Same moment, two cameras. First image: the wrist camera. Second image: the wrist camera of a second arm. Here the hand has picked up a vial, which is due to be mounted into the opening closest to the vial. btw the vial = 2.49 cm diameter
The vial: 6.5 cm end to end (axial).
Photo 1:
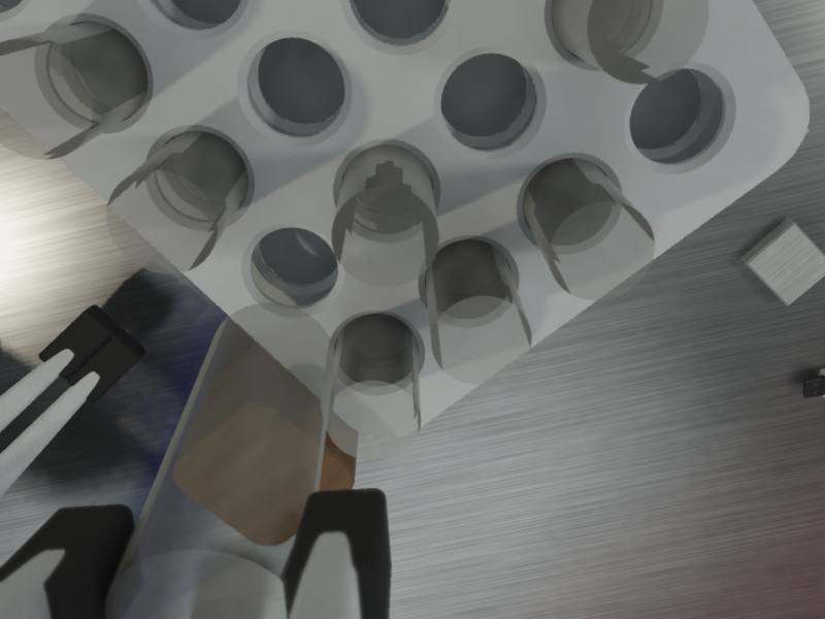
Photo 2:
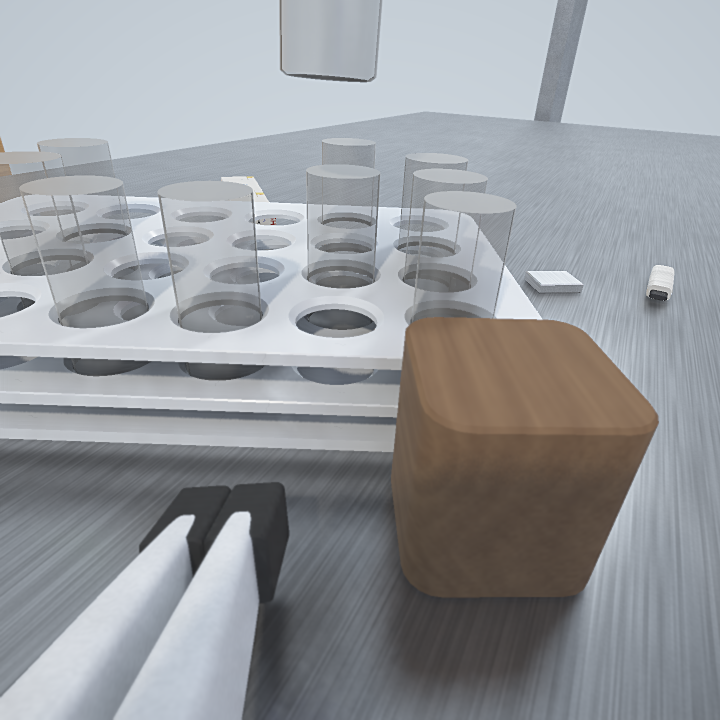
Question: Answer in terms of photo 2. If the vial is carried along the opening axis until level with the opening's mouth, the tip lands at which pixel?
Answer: (327, 302)
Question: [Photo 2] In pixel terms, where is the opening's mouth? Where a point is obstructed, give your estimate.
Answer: (336, 315)
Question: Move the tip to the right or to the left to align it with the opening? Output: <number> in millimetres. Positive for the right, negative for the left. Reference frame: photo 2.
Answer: +3
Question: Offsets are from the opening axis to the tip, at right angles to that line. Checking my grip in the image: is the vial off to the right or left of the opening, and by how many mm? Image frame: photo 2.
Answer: Left, 3 mm
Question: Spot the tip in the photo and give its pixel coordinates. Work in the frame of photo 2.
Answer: (328, 77)
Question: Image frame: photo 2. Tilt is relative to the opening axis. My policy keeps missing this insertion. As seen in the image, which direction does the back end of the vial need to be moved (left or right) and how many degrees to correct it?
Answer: Left, 2 degrees
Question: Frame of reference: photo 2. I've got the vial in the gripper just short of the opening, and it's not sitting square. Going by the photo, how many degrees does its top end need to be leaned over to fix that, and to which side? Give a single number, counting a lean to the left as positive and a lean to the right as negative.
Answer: 2°
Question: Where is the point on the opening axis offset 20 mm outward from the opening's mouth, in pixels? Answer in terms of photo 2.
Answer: (337, 252)
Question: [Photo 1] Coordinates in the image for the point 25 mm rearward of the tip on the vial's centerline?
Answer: (254, 428)
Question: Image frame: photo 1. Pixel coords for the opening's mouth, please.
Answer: (293, 271)
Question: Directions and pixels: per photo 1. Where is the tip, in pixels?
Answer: (274, 354)
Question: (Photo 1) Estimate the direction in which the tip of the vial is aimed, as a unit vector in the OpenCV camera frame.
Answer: [-0.03, -0.47, 0.88]
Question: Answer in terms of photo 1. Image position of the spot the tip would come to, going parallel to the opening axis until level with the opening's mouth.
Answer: (307, 244)
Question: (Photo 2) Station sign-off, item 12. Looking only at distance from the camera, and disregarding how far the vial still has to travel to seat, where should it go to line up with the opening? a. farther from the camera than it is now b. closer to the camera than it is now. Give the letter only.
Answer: b
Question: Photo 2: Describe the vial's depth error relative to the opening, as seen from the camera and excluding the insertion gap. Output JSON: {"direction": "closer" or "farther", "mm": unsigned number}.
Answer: {"direction": "farther", "mm": 9}
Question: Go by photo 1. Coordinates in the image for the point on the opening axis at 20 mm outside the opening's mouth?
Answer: (283, 301)
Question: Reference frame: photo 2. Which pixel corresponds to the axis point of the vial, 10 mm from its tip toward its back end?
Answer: (329, 31)
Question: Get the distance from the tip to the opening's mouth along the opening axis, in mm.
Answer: 64
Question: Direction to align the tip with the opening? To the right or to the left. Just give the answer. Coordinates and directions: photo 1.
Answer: Left
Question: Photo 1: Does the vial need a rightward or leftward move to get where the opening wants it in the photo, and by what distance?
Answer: Leftward, 1 mm
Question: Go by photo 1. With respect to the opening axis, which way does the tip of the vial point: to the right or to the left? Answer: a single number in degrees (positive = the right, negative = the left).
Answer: -1
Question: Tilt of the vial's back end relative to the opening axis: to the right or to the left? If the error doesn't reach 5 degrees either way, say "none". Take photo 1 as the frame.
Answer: none
